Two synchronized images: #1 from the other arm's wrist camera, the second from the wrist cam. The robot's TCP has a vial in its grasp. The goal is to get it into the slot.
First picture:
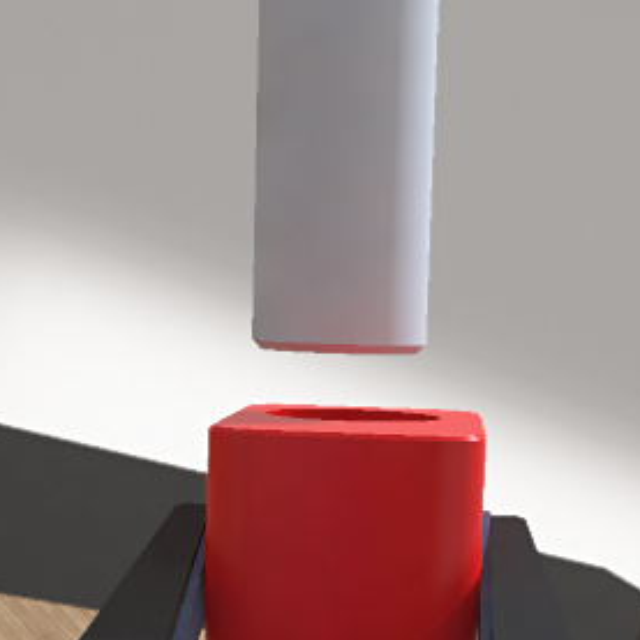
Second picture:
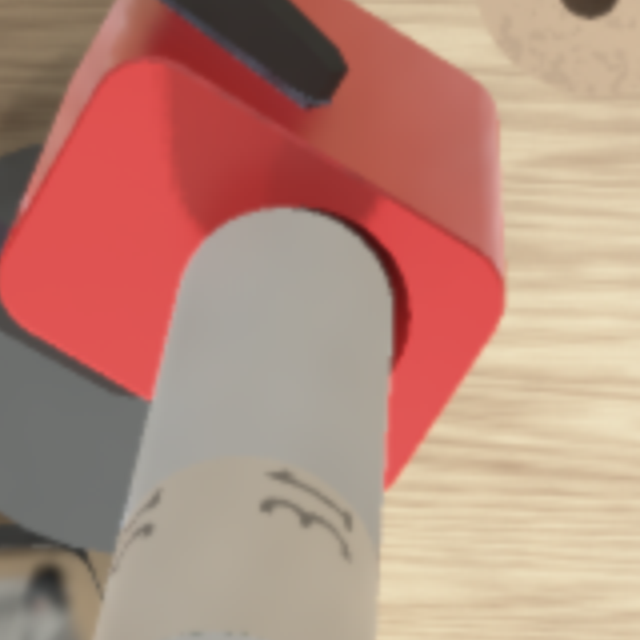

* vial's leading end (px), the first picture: (338, 351)
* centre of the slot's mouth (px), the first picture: (353, 415)
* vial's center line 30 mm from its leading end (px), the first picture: (347, 61)
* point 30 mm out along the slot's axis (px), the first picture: (362, 132)
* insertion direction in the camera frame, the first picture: [-0.03, 0.99, 0.17]
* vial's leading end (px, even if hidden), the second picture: (284, 311)
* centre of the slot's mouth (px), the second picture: (301, 314)
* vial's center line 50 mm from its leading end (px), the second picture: (250, 545)
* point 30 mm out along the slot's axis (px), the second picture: (285, 441)
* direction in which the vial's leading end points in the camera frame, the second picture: [0.04, -0.52, 0.85]
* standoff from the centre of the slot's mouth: 7 mm
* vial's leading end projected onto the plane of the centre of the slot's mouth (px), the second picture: (288, 285)
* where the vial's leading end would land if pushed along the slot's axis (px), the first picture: (336, 415)
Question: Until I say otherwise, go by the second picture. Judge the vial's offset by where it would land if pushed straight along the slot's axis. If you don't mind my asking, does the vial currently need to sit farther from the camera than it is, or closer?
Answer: farther
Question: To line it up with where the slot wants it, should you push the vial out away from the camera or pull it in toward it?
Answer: Push out
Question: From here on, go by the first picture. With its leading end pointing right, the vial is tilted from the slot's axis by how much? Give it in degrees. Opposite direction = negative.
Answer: 0
